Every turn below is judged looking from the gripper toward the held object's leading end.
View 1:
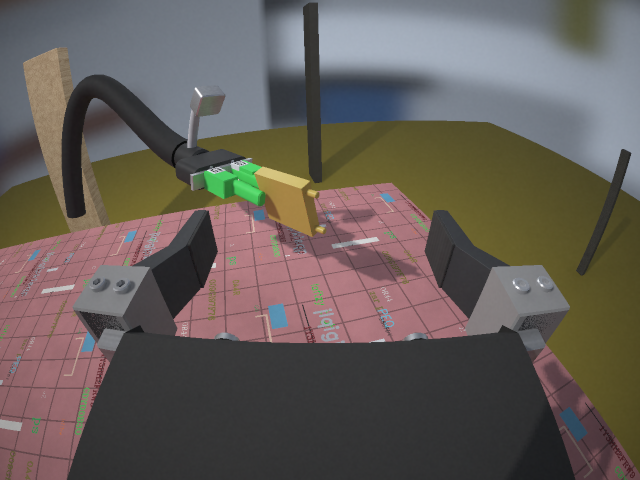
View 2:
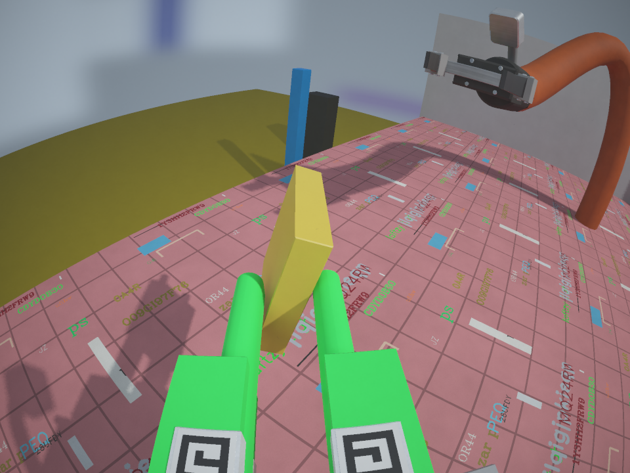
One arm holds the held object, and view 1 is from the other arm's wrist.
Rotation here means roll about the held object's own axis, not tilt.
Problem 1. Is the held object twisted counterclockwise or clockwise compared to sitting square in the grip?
Clockwise
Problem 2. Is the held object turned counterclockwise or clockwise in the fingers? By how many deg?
Clockwise, 20°
